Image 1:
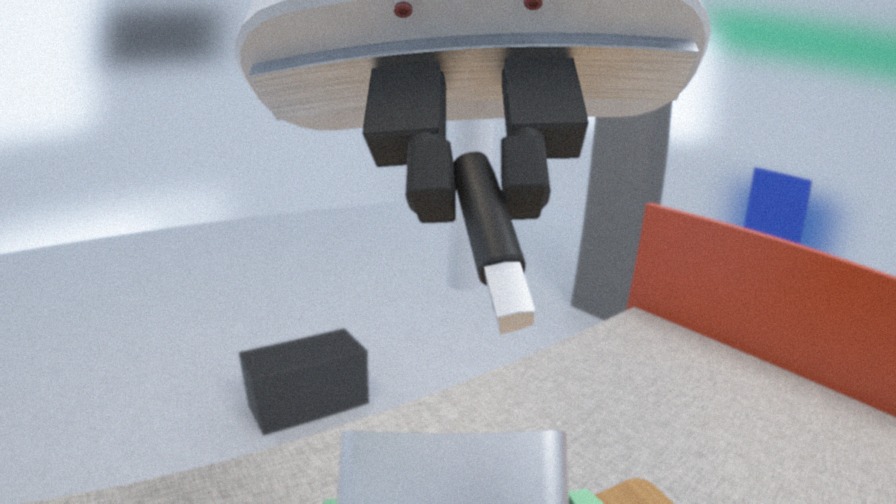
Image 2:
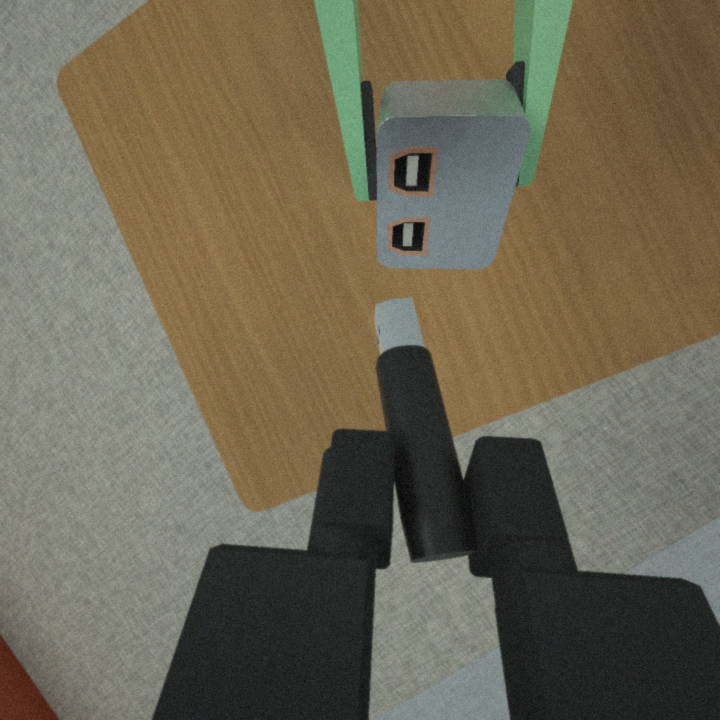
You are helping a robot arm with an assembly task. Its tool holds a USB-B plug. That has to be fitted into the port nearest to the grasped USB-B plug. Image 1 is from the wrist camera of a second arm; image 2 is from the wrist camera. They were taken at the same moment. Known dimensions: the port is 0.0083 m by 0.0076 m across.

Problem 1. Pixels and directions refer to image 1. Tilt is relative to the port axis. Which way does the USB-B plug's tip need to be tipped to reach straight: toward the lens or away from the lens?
Away from the lens, by 4.9°.
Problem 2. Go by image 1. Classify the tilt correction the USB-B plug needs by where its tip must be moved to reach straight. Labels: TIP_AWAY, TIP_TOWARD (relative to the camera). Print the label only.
TIP_AWAY
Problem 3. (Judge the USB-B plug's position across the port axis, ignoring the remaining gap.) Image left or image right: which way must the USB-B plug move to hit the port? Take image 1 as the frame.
Image left
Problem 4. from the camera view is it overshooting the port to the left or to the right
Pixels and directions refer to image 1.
to the right
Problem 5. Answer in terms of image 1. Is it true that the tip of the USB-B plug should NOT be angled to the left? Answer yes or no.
no
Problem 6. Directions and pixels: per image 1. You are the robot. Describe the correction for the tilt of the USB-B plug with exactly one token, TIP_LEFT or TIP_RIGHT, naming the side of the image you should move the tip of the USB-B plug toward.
TIP_LEFT
